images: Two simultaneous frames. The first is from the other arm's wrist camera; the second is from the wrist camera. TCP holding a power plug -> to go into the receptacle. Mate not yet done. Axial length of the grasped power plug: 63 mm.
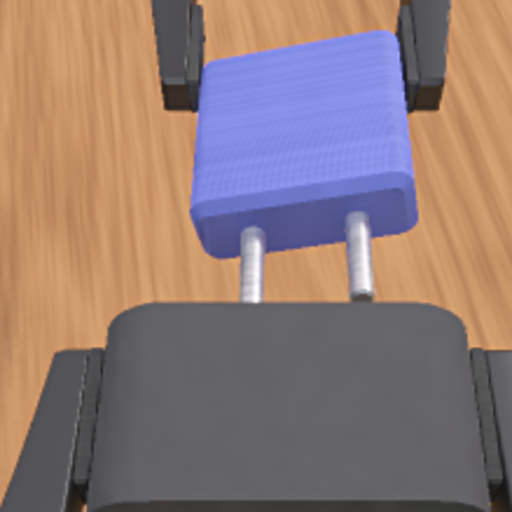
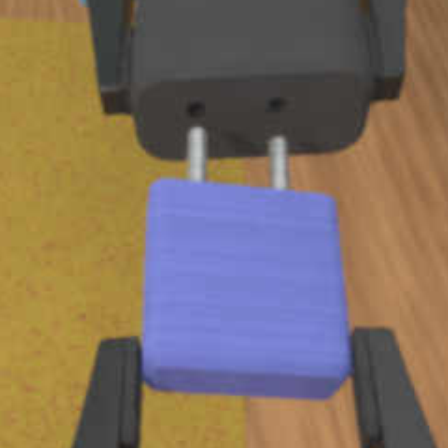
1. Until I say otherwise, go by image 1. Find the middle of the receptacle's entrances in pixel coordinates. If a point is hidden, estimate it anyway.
[307, 334]

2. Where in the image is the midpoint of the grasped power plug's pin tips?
[306, 307]

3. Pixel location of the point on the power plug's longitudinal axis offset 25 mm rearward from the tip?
[304, 201]

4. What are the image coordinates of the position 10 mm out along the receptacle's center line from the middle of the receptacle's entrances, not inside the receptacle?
[306, 285]

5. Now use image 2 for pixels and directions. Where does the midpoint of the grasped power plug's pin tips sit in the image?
[237, 137]

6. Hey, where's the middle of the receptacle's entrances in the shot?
[236, 108]

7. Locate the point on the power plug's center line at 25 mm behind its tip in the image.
[240, 225]

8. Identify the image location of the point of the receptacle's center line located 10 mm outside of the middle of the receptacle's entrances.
[238, 139]

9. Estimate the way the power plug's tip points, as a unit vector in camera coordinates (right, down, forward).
[-0.01, -0.91, 0.42]

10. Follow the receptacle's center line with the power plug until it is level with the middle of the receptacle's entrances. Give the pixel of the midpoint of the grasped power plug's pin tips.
[237, 116]

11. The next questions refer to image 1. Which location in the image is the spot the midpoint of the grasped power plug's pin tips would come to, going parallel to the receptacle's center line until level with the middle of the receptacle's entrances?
[306, 342]

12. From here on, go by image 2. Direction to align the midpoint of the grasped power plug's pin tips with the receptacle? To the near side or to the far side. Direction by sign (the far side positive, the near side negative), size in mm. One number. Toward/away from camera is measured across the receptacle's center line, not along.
-2.2

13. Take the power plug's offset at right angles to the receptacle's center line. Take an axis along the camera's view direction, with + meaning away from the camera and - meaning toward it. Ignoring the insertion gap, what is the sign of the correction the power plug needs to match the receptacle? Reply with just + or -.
-

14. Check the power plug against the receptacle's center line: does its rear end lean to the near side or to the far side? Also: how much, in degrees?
3 degrees to the far side

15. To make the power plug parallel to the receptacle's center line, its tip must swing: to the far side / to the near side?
Far side

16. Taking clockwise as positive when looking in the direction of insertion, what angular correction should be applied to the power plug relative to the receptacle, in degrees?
-12°

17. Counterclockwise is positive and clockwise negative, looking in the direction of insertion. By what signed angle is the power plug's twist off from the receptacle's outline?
-12°

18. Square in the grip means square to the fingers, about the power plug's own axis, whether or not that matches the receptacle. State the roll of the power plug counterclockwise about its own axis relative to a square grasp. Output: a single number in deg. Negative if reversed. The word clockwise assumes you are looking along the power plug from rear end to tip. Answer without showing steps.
-12

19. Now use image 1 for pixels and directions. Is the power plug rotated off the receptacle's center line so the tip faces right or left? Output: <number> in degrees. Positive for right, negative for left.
0

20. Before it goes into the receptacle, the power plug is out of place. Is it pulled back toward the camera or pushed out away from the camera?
Pushed out

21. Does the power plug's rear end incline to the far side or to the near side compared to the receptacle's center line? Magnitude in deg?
3 degrees to the far side

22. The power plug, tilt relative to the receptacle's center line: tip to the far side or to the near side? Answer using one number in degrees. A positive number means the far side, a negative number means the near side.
-3
